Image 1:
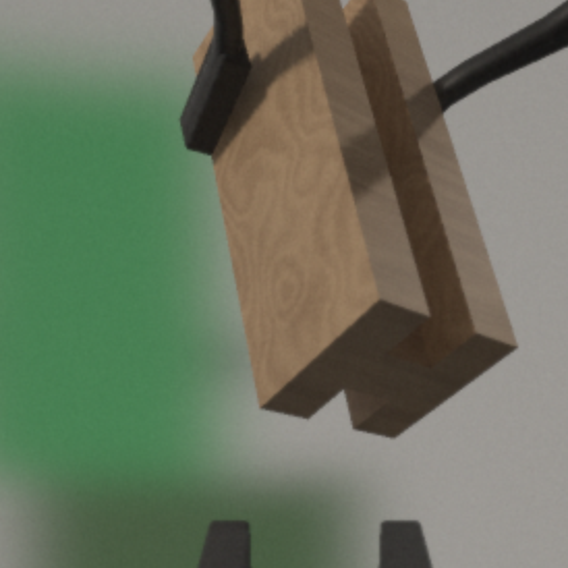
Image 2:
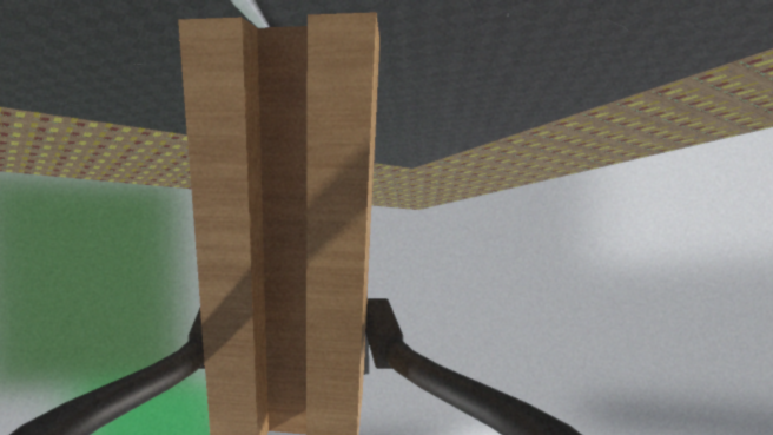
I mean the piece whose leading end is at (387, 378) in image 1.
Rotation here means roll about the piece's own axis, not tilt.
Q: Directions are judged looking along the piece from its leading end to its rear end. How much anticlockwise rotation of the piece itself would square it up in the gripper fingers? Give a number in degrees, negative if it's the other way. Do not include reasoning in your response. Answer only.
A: 10
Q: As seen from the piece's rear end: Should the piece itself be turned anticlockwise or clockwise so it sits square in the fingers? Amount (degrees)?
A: clockwise, 10°
